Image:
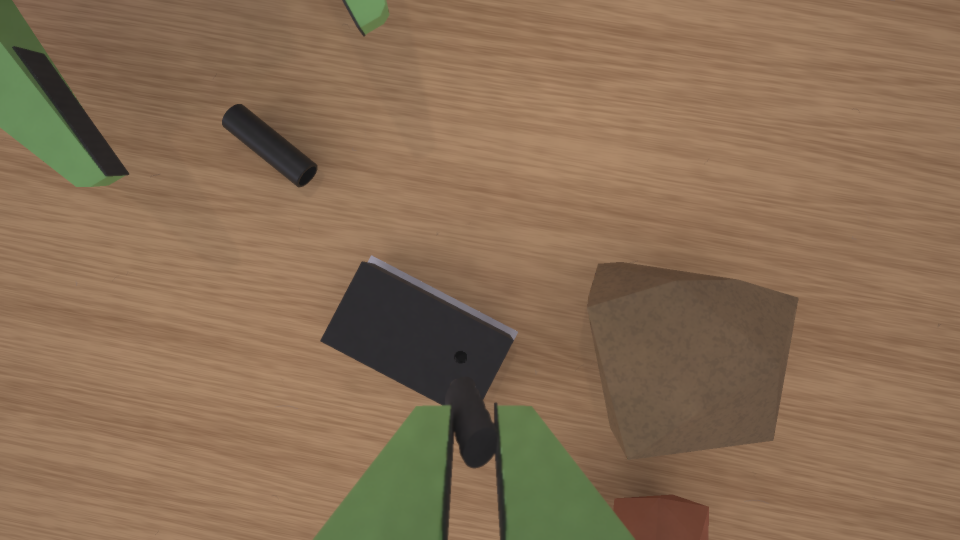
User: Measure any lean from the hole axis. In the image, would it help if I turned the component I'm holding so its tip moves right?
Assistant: Yes
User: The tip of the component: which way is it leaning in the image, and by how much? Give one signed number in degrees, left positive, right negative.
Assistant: 11°
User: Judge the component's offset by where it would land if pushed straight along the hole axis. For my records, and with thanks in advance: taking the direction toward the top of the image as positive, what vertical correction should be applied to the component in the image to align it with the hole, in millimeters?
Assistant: +2.4 mm
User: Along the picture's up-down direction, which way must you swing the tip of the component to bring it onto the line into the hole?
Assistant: Downward
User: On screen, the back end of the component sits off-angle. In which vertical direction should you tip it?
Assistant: Up
